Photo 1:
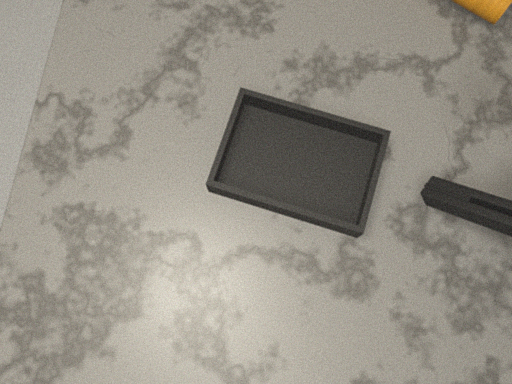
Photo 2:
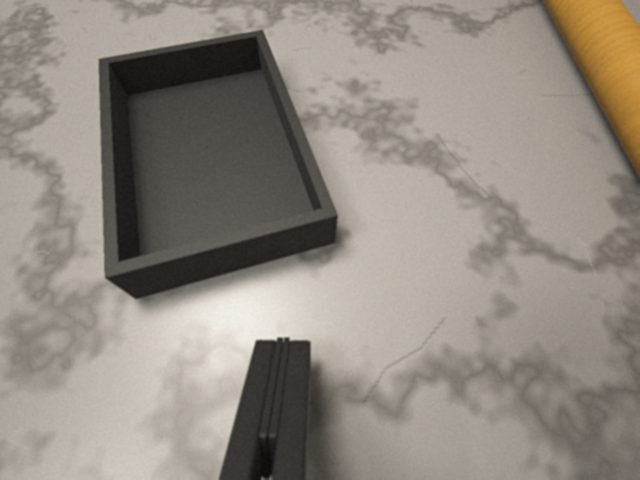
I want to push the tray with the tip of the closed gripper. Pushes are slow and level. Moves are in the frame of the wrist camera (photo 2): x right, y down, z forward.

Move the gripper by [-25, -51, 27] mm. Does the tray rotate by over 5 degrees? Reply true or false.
false
